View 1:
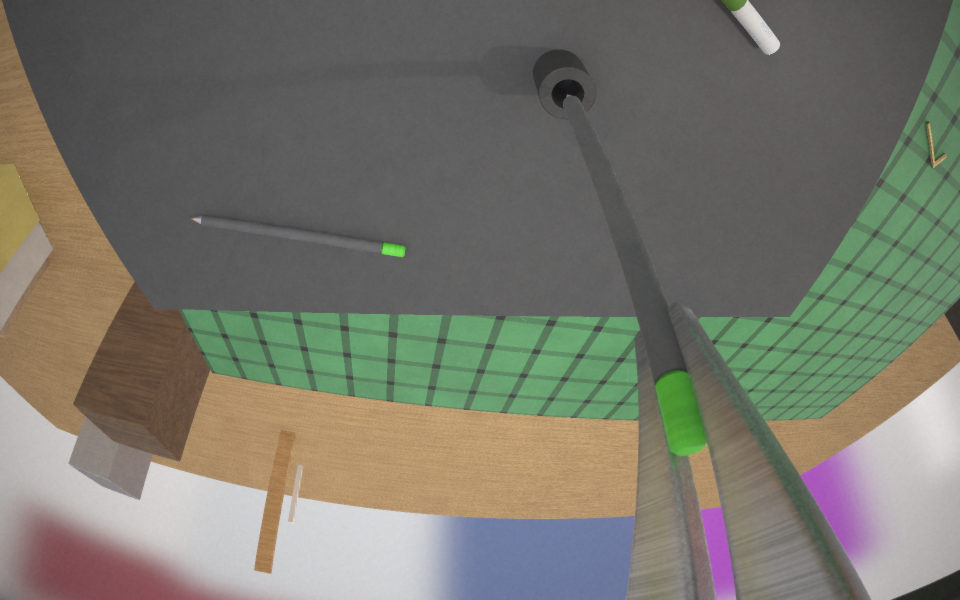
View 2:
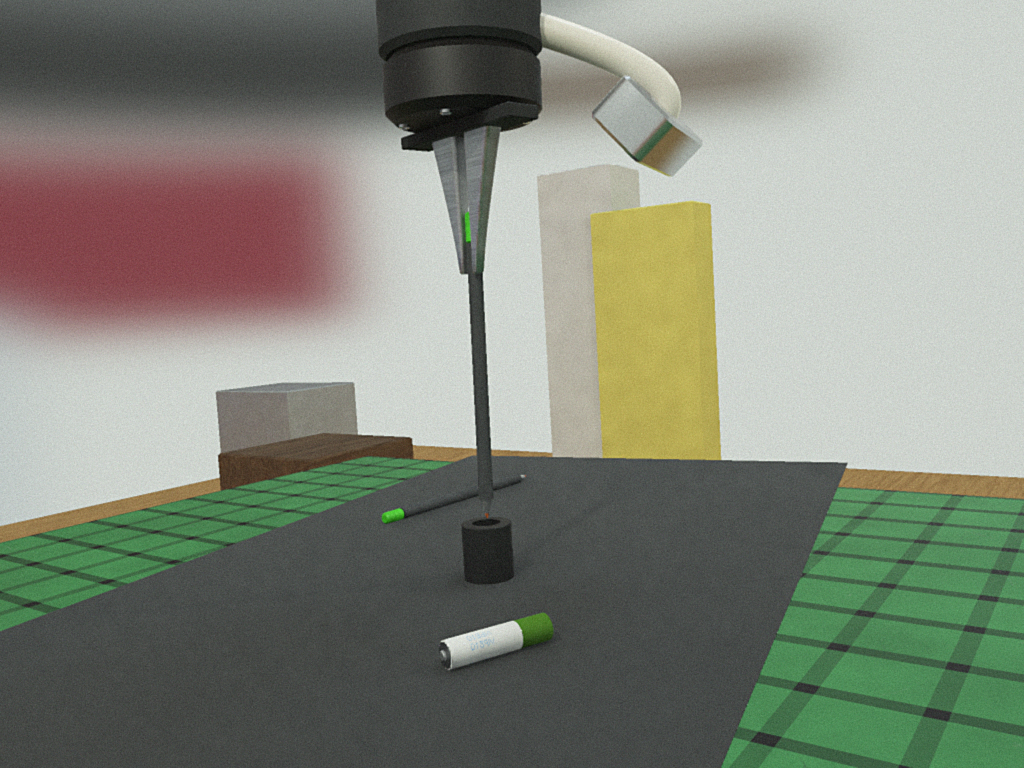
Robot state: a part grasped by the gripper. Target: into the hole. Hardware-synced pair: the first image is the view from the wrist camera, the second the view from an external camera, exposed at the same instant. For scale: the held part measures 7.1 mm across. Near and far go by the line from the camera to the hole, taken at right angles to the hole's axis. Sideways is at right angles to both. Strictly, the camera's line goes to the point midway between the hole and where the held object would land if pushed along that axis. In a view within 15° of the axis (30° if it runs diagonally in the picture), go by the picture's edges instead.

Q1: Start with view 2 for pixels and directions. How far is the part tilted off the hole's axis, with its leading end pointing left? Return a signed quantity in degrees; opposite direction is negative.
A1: 1

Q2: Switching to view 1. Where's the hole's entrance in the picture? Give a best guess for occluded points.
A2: [568, 94]

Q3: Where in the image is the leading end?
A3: [567, 95]

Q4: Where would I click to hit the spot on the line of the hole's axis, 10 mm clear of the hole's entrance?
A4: [572, 103]

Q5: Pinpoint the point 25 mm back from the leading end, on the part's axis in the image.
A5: [579, 120]

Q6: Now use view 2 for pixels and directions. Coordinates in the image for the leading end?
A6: [487, 517]

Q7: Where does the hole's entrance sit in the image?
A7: [486, 522]

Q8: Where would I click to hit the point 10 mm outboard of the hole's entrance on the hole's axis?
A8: [484, 502]

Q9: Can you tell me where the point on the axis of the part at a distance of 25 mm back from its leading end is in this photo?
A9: [484, 466]

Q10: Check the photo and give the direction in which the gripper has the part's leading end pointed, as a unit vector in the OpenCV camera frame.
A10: [0.05, 1.00, 0.09]

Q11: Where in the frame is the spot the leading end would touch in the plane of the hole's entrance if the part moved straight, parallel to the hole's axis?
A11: [487, 522]

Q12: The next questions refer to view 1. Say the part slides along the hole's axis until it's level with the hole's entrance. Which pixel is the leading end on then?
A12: [566, 93]

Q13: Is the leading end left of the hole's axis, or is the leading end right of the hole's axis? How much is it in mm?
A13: 0 mm

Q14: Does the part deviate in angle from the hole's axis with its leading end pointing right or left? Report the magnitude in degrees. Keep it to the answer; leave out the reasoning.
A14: 1 degree left

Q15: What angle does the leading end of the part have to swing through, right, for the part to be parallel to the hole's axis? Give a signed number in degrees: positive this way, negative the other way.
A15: 1
